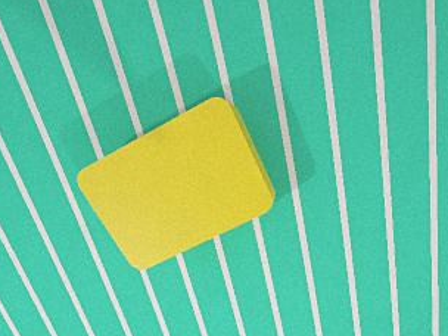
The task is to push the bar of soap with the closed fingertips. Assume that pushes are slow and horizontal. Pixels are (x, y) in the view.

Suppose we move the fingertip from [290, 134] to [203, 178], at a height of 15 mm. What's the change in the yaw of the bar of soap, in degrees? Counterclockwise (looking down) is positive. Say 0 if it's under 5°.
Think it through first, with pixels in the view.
In the view, it goes mostly left.
The center of mass is at [182, 189].
The push's line passes through the center of mass.
Pushing left, through the center of mass, slides it with almost no turn.
Answer: 0
